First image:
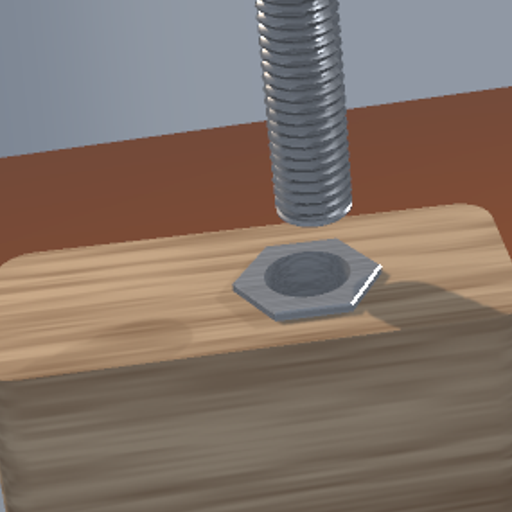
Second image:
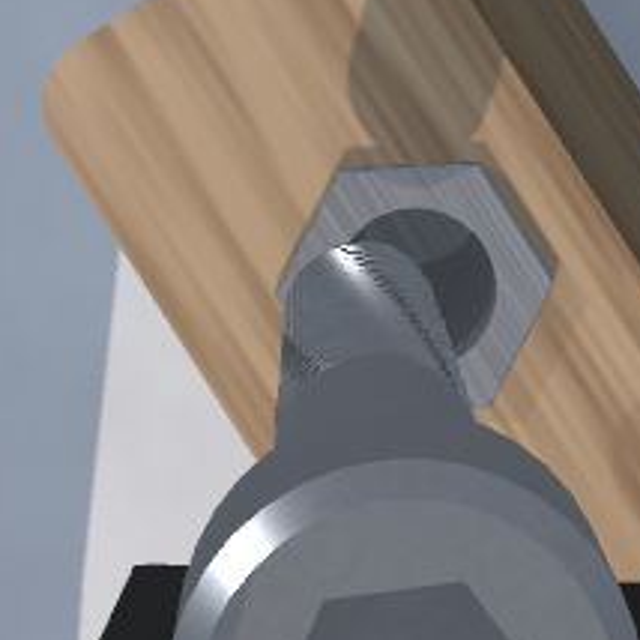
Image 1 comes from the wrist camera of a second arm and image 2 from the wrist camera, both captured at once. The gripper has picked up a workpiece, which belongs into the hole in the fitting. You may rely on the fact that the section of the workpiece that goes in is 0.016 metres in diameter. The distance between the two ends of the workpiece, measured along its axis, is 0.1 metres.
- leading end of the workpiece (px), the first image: (314, 207)
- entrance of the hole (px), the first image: (307, 273)
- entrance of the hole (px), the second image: (415, 289)
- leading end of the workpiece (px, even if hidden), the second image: (360, 317)
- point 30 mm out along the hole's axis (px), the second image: (413, 355)
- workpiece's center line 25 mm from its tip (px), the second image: (367, 374)
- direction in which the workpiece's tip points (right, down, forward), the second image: [-0.06, 0.02, 1.00]
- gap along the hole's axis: 12.3 mm
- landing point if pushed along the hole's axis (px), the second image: (364, 292)
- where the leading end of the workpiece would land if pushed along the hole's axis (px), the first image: (318, 260)

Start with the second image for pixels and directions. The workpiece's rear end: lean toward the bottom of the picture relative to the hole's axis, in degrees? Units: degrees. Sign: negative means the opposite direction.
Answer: -1

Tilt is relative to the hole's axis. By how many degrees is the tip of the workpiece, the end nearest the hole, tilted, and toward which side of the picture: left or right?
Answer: 3° to the left

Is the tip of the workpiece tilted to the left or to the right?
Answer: The tip is tilted to the left.

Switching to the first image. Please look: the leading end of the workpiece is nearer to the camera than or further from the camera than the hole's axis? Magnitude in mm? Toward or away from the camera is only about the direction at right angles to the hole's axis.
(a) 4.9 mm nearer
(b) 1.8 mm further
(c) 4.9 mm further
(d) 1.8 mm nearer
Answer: c

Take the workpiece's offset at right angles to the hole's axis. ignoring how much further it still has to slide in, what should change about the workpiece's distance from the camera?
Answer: make it closer
